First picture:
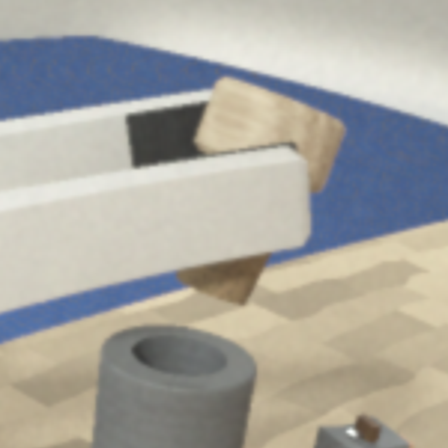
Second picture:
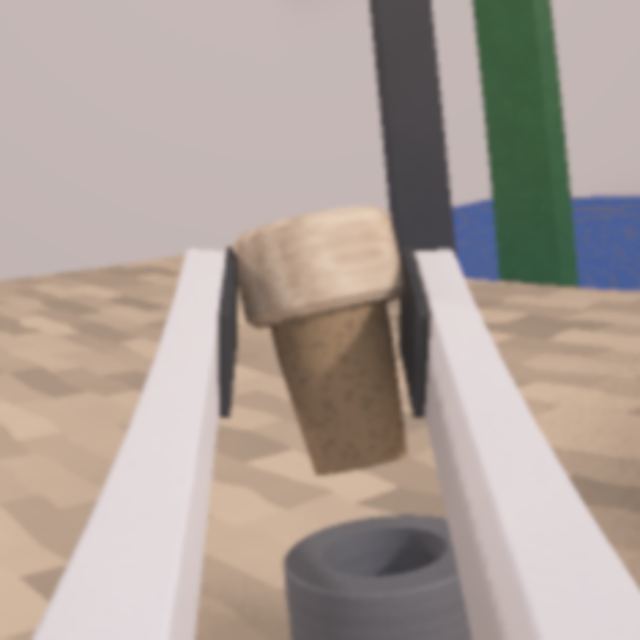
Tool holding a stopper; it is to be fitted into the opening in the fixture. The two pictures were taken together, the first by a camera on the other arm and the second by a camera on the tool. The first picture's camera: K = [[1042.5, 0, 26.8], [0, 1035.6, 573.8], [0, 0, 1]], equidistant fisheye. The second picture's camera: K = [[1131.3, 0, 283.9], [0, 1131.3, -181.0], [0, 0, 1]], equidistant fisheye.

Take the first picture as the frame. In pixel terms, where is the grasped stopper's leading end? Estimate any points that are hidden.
(210,290)
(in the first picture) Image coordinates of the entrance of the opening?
(179,355)
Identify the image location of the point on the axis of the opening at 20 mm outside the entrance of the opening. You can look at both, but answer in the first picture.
(195,232)
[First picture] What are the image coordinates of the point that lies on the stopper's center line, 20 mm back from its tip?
(257,168)
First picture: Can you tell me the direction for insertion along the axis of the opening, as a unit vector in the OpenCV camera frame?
[-0.05, 0.80, 0.60]
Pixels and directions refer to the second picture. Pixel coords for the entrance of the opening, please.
(384,551)
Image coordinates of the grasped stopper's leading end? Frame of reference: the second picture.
(362,465)
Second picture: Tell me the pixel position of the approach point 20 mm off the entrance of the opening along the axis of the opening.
(371,399)
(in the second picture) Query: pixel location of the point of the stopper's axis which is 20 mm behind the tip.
(327,311)
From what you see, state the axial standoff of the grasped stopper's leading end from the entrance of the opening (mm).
10.3 mm
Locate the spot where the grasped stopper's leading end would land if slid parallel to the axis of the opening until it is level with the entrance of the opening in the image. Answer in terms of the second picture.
(368,539)
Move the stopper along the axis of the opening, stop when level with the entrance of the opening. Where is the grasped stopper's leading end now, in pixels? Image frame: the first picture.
(202,351)
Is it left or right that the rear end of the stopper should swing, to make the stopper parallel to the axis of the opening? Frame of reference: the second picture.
right
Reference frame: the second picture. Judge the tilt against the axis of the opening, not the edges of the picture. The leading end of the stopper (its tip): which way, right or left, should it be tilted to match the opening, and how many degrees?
Left, 7°
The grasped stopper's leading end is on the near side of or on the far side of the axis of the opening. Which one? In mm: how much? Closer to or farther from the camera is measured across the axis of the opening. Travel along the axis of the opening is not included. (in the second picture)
far side, 4.0 mm
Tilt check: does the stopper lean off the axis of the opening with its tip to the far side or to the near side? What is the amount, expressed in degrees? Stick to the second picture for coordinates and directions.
near side, 16°
